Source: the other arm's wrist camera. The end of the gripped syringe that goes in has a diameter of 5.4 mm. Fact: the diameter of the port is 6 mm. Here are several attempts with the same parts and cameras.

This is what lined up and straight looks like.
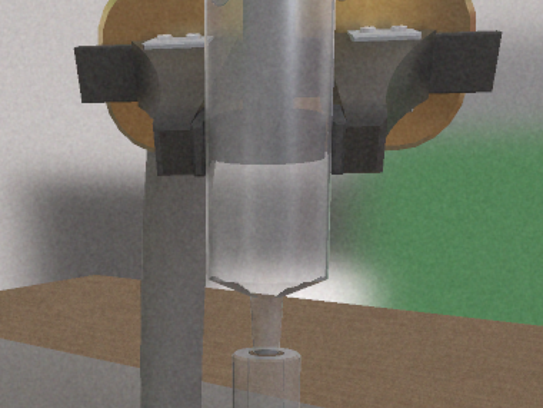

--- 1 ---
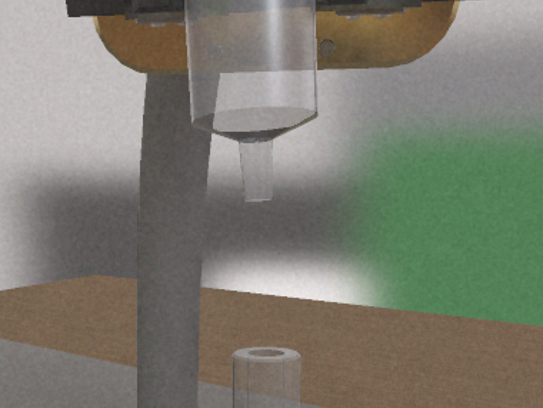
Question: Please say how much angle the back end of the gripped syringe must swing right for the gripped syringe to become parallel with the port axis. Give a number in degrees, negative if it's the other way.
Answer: 3
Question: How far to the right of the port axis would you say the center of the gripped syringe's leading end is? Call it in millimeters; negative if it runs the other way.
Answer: -1
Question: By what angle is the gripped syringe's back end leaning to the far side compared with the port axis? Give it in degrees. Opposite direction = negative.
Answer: 0
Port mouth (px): (266, 352)
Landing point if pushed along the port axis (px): (257, 352)

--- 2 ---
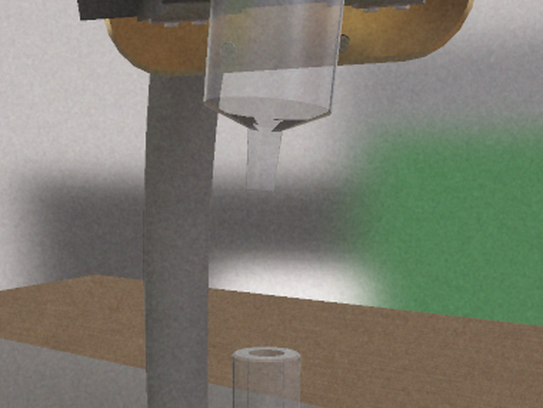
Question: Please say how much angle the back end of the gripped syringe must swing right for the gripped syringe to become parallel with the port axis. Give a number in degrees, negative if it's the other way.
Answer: -5
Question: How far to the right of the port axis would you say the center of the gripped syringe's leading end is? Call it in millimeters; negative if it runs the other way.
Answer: -1
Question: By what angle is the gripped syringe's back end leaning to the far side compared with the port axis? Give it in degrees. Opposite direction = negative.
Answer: -2
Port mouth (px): (266, 352)
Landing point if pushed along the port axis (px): (258, 353)

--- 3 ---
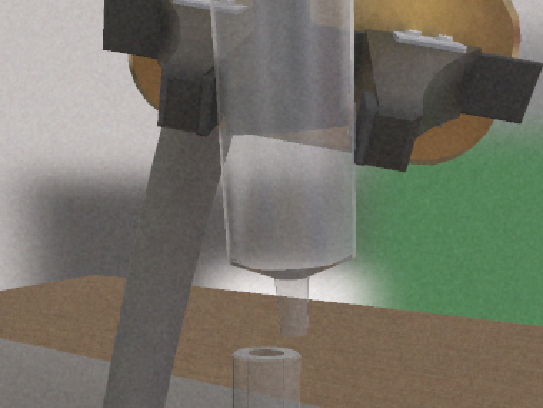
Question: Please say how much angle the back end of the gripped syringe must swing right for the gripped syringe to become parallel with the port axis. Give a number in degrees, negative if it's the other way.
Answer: 3
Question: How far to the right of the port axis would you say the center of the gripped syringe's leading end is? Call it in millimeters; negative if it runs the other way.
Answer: 4
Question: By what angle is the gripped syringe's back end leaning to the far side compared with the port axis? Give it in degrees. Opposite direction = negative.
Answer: -7
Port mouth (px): (266, 352)
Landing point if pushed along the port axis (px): (293, 355)

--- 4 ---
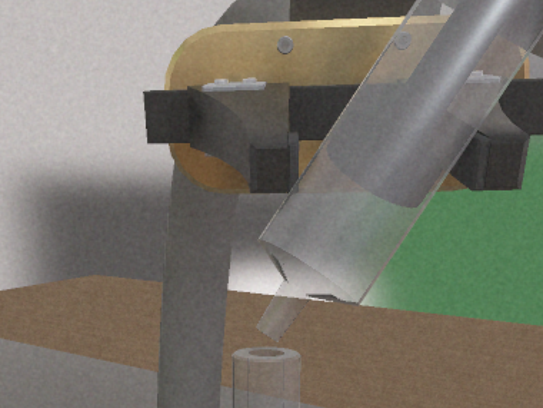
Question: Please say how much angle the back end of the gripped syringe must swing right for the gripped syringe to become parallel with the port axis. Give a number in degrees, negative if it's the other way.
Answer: -33
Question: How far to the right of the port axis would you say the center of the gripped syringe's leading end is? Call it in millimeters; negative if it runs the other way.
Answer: 0
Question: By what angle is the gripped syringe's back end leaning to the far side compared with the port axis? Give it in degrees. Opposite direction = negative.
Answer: 8
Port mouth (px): (266, 352)
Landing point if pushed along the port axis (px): (266, 352)

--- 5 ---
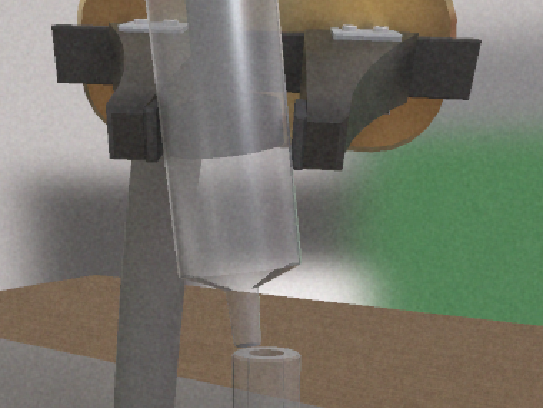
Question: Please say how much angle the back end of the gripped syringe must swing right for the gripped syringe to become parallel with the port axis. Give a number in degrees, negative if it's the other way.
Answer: 6
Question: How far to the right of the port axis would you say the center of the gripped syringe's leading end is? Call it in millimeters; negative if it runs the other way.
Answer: -3
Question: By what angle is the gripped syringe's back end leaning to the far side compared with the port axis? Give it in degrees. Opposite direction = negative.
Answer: 1
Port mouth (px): (266, 352)
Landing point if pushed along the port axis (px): (247, 354)
